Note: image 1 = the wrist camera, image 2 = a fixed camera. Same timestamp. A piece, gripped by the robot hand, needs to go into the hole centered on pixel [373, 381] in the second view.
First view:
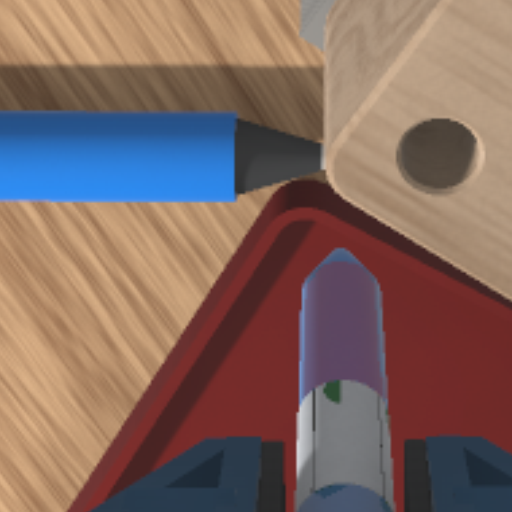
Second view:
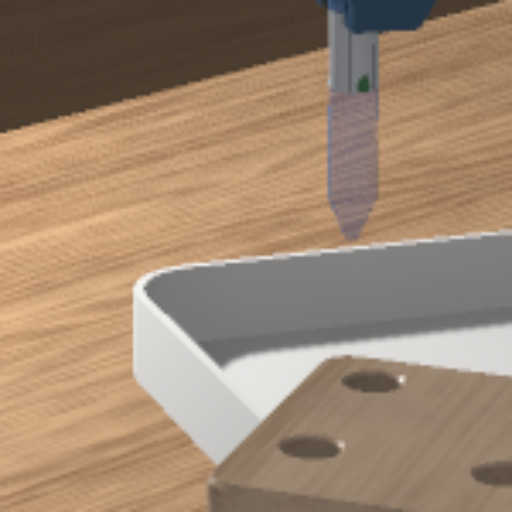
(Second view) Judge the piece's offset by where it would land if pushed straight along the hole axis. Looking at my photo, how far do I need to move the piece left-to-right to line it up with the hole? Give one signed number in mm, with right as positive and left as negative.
+3.9 mm

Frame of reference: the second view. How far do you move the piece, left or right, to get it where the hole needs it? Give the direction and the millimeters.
3.9 mm right

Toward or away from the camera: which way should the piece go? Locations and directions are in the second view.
Toward the camera
